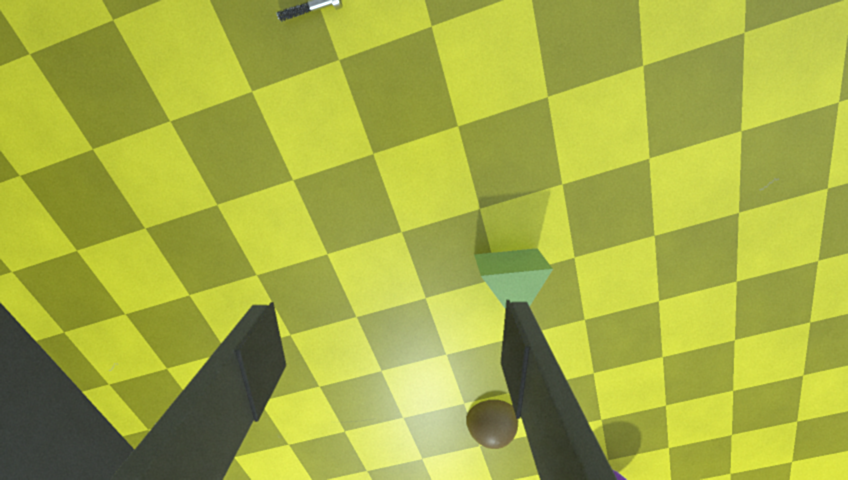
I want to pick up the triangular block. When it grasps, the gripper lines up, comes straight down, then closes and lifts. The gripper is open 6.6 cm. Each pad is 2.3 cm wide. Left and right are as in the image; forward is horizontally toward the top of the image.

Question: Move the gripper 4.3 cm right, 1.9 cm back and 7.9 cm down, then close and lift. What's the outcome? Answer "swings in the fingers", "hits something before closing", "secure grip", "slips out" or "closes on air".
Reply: secure grip

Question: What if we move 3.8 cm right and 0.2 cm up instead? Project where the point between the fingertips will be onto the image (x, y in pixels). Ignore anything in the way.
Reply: (523, 338)

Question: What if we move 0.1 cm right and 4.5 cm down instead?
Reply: (402, 265)
